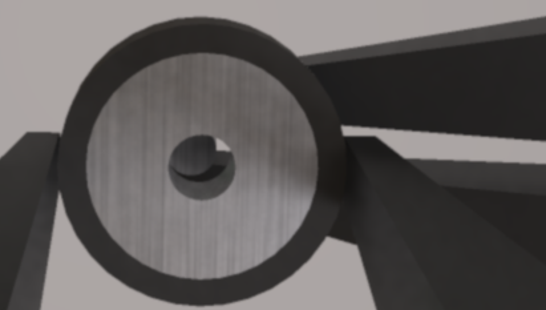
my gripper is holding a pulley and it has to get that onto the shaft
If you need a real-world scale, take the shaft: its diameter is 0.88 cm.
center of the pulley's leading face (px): (198, 151)
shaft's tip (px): (190, 149)
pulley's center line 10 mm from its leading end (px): (201, 166)
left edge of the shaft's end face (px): (165, 149)
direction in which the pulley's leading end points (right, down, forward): [0.01, -0.13, 0.99]
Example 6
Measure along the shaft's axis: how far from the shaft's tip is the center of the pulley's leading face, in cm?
Can't tell exactly when looking along the axis: roughly 0 to 0.7 cm. A look from the side would help.
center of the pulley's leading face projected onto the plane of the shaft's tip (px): (199, 145)
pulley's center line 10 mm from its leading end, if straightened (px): (198, 166)
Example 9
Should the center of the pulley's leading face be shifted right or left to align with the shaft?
left
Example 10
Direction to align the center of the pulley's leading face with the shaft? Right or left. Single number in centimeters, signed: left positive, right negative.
0.1
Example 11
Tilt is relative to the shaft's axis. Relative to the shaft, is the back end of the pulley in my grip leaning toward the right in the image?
Yes
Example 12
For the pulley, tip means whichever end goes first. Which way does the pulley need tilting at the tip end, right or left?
Right
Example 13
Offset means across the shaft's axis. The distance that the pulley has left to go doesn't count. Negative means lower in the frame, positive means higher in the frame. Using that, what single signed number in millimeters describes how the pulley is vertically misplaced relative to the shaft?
+1 mm
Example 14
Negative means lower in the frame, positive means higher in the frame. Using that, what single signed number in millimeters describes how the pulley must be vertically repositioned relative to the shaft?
-1 mm
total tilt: 3 degrees
